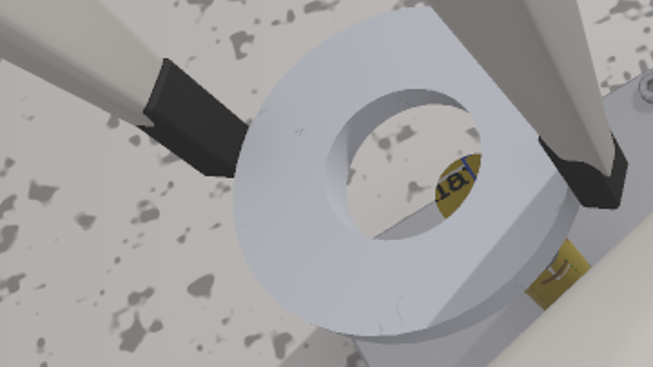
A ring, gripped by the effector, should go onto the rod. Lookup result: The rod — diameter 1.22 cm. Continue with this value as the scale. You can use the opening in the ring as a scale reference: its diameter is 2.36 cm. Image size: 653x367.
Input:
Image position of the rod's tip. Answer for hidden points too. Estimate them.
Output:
[474, 189]
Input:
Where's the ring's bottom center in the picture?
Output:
[422, 176]
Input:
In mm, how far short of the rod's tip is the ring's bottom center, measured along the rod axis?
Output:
4.4 mm
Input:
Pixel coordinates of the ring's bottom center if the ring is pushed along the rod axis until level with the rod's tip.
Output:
[433, 187]
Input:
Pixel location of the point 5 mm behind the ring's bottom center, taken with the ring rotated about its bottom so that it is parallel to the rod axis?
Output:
[409, 163]
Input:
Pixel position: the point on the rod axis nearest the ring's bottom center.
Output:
[465, 179]
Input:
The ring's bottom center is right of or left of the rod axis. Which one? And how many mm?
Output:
Left, 6.5 mm
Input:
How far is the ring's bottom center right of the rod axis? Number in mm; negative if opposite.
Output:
-6.5
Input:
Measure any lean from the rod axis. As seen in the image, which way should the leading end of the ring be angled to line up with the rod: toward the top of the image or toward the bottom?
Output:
bottom
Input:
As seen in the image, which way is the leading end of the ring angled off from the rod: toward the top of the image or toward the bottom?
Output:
top
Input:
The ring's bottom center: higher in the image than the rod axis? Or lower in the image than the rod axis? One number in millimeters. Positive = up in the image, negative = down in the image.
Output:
0.4
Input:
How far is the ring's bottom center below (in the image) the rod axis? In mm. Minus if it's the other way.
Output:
-0.4
